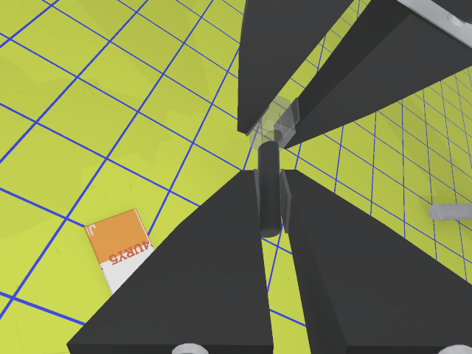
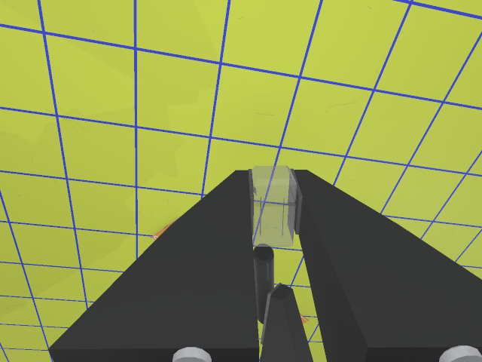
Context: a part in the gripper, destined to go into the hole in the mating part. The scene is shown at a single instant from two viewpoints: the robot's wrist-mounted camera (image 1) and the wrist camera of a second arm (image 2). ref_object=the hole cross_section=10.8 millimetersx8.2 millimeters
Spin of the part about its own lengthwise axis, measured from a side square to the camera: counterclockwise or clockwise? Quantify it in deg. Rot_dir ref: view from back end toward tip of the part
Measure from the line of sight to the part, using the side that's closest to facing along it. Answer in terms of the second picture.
4° clockwise

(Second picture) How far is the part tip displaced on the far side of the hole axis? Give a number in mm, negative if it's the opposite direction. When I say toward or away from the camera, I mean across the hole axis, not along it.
-1

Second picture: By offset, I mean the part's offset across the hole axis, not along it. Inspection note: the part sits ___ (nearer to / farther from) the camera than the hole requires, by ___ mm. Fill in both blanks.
Nearer to, 1 mm

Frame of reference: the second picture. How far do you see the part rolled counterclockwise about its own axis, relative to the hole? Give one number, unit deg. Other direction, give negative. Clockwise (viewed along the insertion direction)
-2

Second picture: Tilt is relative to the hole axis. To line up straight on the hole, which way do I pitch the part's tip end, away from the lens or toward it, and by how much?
Away from the lens, 11°

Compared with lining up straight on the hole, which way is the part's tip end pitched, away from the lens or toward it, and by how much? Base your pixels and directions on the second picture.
Toward the lens, 11°

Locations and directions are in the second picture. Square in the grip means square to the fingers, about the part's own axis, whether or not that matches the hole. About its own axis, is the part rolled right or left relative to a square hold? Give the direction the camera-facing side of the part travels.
right
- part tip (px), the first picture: (268, 147)
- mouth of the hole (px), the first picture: (272, 140)
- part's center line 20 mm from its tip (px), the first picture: (268, 190)
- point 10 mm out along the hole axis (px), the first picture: (273, 156)
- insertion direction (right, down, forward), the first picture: [0.02, -0.75, 0.67]
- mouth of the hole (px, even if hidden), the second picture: (271, 234)
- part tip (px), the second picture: (263, 251)
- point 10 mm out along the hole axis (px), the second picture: (270, 258)
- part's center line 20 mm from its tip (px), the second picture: (264, 288)
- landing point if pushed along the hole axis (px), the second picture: (263, 235)
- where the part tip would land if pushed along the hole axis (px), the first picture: (267, 136)
